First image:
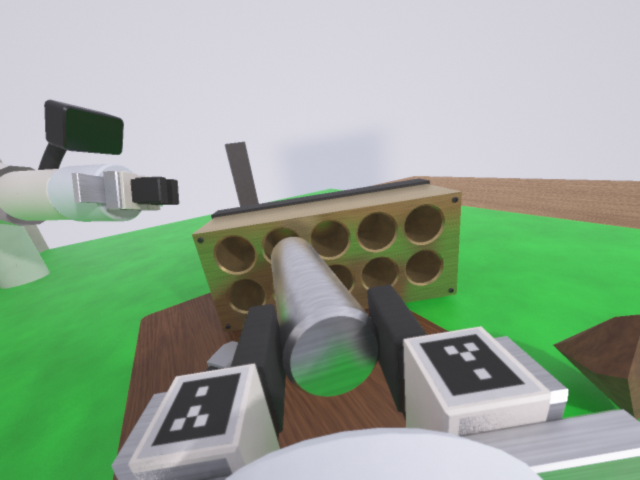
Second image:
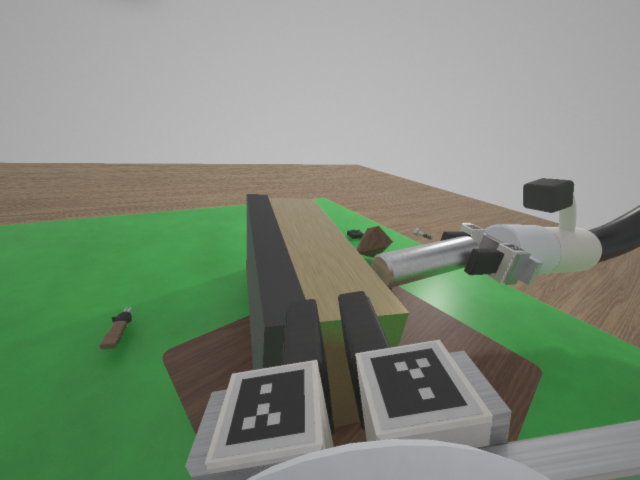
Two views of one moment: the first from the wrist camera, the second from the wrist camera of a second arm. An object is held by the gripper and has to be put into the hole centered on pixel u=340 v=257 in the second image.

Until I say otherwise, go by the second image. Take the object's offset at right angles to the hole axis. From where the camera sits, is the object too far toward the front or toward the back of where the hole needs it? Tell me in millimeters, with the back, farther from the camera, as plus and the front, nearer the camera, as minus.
-26 mm

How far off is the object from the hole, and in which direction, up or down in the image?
15 mm down

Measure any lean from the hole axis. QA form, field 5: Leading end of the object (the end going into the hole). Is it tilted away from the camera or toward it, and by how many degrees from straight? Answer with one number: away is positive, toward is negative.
-5°

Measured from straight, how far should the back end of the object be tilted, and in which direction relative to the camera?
5°, toward the camera

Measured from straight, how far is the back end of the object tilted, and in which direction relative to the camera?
5°, away from the camera

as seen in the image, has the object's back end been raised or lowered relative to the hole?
it's been raised.
